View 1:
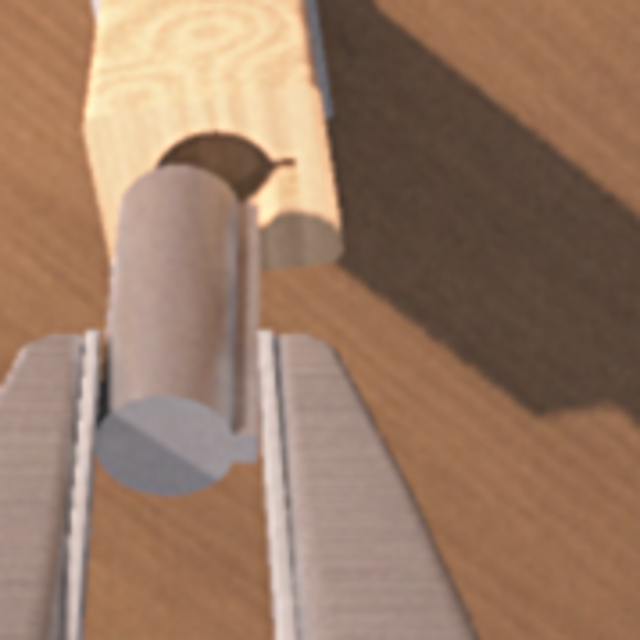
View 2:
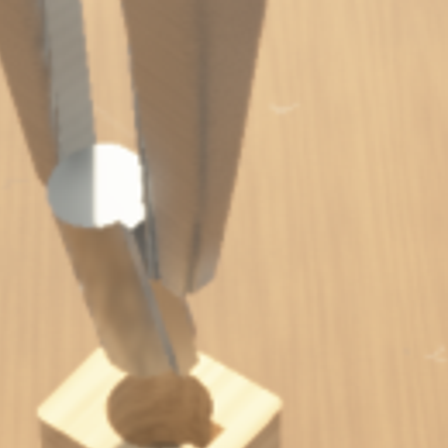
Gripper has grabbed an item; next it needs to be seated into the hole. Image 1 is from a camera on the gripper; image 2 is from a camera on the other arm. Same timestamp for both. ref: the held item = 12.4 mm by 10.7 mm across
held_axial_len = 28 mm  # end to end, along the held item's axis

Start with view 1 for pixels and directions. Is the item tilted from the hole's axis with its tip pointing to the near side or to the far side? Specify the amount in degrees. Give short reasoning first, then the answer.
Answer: Tip at (179, 213)
20 mm back along its center line: (169, 375)
If it were straight, that would be at (176, 333)
The difference has a component of 44.8 px to the far side
At about 11.02 px/mm, that's 44.8 / 11.02 = 4.1 mm
Its back end leans asin(4.1 / 20) = 12° that way, so its tip points to the near side
=> near side, 12°
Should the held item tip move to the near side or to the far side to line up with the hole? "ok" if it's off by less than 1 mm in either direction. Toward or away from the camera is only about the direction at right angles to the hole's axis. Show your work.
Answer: View 1: tip at (179, 213), hole at (215, 190)
View 2: tip at (148, 336), hole at (159, 407)
Let g be the gap along the axis, d the offset away from view 1's camera, and s the offset to the right in view 1
s ≈ -3.2 mm
In view 1 it looks 2.0 mm out along the axis: 0.45 g + 0.89 d + 0.02 s = 2.0
In view 2 it looks 7.8 mm out along the axis: 0.65 g - 0.5 d - 0.58 s = 7.8
Solving: g = 7.9 mm, d = -1.7 mm
=> far side
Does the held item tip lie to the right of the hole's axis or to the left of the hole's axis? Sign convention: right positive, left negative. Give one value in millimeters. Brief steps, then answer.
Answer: Tip at (179, 213), hole at (215, 190)
Gap along the axis ≈ 7.9 mm
Pushed straight in, it lands at (179, 173)
Its miss has a component of 35.3 px left
Scale that way ≈ 10.86 px/mm
Offset = 35.3 / 10.86 = 3.3 mm
=> -3.3
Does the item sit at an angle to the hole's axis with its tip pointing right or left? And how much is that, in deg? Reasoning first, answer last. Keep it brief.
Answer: Tip at (179, 213)
20 mm back along its center line: (169, 375)
If it were straight, that would be at (176, 333)
The difference has a component of 8.0 px left
At about 12.76 px/mm, that's 8.0 / 12.76 = 0.6 mm
Its back end leans asin(0.6 / 20) = 2° that way, so its tip points right
=> right, 2°
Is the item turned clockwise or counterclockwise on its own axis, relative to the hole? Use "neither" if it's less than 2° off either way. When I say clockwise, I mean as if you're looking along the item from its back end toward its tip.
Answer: clockwise
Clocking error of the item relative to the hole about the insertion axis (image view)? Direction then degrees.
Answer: CW 10 deg
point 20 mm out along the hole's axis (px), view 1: (217, 300)
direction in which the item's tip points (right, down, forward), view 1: [0.04, -0.57, 0.82]
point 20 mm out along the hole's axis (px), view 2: (154, 284)
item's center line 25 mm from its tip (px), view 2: (101, 200)
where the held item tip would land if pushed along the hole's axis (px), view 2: (151, 383)
